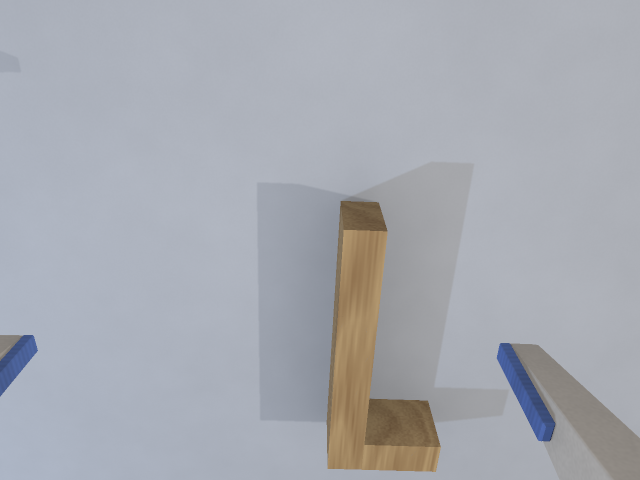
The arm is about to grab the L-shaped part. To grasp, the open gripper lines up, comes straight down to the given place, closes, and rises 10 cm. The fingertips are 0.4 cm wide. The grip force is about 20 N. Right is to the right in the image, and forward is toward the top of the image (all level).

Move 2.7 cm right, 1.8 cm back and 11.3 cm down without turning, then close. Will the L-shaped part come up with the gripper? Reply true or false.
true
